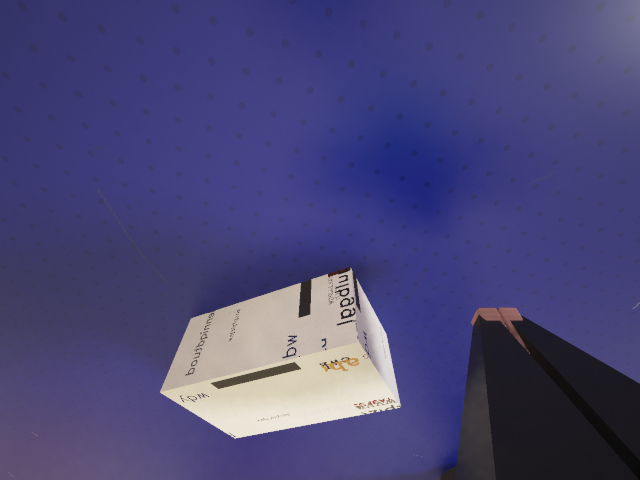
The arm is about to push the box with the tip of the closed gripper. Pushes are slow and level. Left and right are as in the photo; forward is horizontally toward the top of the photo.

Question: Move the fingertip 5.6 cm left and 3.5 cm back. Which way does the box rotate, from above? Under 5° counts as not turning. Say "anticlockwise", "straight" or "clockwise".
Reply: straight

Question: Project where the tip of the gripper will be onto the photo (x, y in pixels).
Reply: [314, 373]

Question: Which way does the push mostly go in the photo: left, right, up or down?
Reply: left

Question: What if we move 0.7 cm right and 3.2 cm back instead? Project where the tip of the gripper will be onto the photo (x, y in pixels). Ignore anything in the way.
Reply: [482, 368]

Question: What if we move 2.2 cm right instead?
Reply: [562, 314]

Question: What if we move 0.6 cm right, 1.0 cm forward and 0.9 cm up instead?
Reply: [545, 318]
